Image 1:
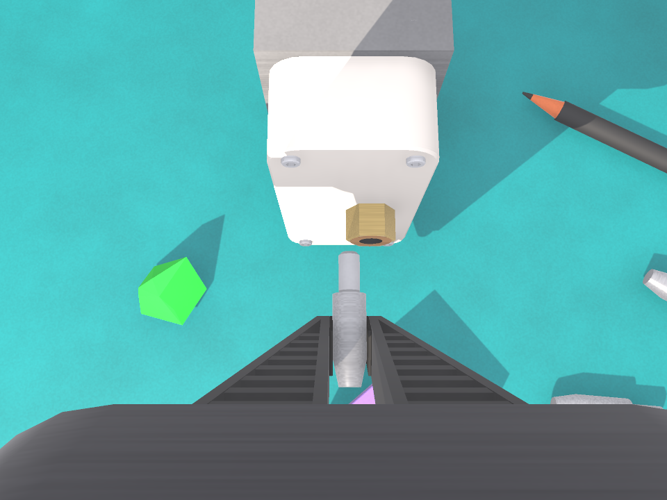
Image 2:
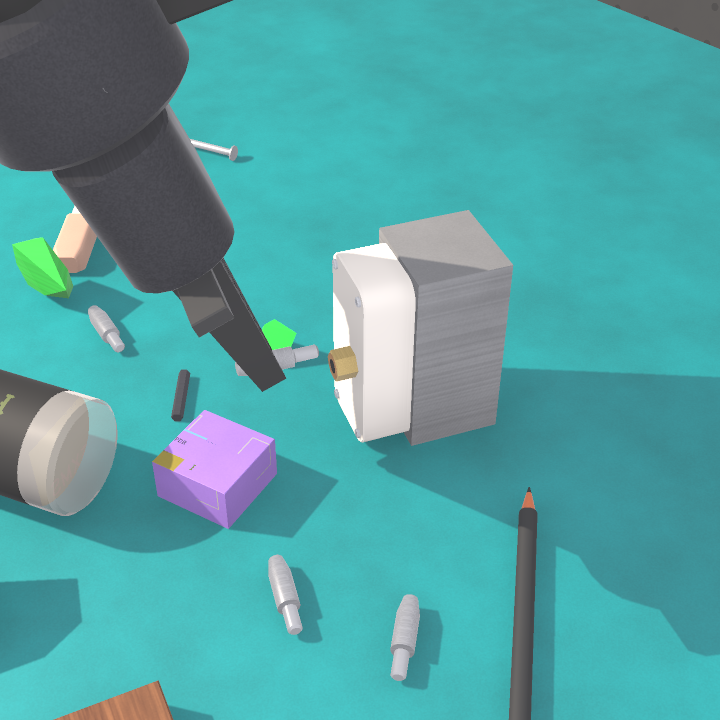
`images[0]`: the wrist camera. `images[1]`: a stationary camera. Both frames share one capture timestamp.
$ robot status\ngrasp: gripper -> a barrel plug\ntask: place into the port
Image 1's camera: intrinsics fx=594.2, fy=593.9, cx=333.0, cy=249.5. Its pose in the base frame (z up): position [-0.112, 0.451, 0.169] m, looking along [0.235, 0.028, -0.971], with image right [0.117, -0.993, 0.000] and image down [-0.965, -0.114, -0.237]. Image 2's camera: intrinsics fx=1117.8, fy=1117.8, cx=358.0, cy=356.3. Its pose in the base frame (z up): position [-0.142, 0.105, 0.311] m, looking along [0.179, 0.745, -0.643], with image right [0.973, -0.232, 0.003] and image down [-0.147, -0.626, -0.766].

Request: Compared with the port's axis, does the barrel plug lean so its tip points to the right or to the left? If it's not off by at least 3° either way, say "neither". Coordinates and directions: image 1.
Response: neither
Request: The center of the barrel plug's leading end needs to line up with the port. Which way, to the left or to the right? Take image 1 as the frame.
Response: right
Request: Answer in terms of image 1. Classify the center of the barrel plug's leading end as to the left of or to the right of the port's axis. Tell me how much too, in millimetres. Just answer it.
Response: 6 mm left
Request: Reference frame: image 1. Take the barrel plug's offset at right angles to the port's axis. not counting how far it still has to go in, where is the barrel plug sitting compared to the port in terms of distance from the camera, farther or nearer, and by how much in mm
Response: nearer, 5 mm
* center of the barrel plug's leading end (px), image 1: (349, 252)
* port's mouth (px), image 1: (370, 241)
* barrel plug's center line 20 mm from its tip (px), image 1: (349, 329)
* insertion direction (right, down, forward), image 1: [0.00, -0.97, 0.24]
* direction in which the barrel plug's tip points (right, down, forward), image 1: [0.00, -0.97, 0.24]
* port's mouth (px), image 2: (332, 366)
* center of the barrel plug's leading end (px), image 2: (317, 350)
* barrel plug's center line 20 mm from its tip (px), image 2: (270, 361)
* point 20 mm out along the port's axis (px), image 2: (285, 377)
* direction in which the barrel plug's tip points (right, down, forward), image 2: [0.94, -0.22, 0.27]
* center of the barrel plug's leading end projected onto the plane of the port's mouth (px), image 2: (327, 348)
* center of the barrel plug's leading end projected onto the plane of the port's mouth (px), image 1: (348, 236)
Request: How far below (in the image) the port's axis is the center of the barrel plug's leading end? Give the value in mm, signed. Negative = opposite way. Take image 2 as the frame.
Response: -8
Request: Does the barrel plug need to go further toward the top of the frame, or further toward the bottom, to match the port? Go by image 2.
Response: Further toward the bottom
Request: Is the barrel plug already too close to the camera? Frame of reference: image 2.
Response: No
